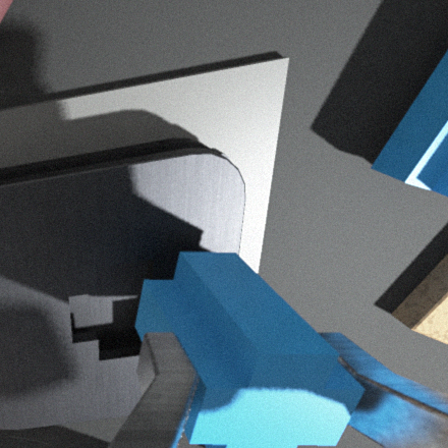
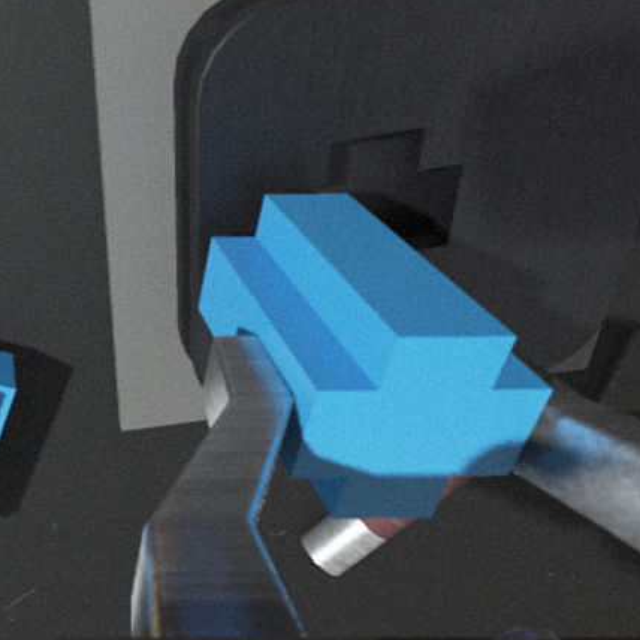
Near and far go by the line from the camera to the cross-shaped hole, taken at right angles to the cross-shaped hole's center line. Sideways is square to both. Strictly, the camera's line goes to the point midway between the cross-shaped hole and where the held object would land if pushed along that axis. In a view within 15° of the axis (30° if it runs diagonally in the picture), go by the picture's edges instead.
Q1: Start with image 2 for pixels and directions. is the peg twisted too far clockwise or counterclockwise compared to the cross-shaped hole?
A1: clockwise
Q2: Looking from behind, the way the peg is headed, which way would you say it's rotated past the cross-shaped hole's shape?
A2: Clockwise.
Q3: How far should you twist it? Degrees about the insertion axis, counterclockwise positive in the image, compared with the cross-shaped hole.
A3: +10
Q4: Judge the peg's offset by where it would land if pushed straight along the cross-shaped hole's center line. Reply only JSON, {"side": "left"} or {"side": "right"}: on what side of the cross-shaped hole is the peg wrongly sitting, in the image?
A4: {"side": "left"}
